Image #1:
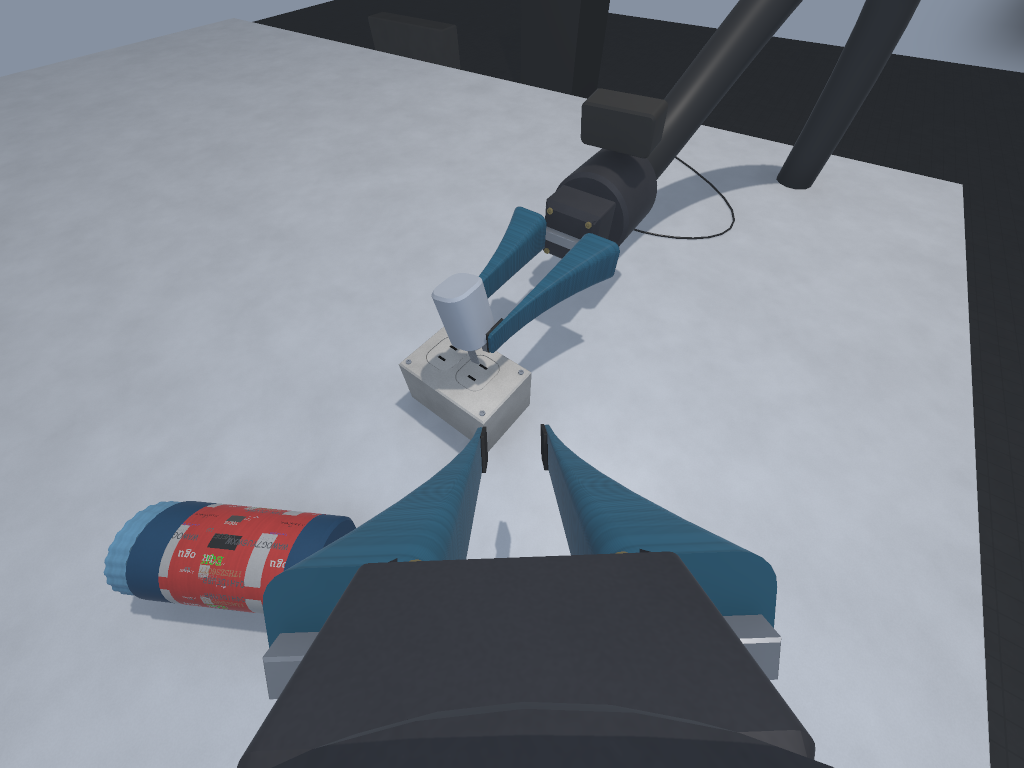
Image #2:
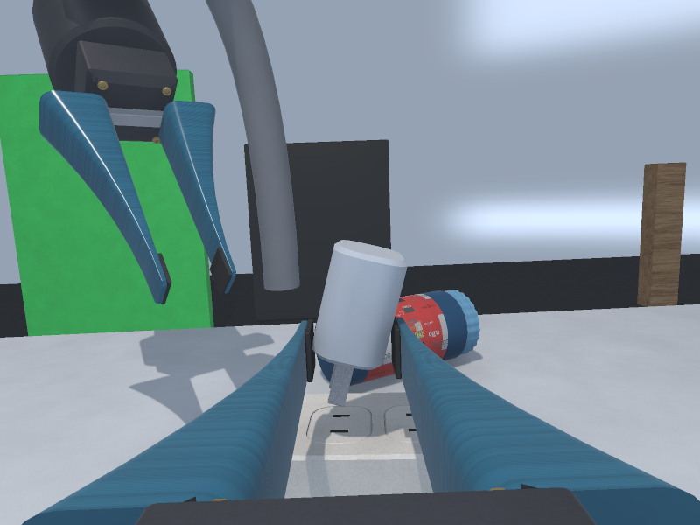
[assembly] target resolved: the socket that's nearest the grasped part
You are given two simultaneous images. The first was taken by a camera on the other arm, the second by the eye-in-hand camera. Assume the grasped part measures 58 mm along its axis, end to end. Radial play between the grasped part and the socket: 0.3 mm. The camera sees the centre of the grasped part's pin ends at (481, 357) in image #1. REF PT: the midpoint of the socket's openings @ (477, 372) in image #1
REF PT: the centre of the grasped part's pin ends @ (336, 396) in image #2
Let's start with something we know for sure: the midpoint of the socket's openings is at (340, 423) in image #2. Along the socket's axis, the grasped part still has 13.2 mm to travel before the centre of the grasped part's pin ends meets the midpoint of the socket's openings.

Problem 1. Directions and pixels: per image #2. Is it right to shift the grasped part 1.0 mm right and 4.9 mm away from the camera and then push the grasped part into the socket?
No. Swing the grasped part's rear end 15 deg left and 2 deg away from the camera, pivoting on its bottom. Roll it 3 deg clockwise, as seen from its rear end. Then make that move, and push it straight in.
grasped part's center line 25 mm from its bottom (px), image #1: (471, 328)
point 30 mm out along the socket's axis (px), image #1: (473, 345)
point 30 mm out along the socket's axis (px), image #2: (336, 349)
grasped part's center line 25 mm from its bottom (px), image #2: (351, 334)
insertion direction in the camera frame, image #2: [0.04, 0.99, 0.15]
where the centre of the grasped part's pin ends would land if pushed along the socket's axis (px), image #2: (337, 429)
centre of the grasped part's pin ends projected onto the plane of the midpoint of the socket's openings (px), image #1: (482, 368)
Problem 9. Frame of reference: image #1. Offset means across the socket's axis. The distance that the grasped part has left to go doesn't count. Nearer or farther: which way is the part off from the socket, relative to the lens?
Farther
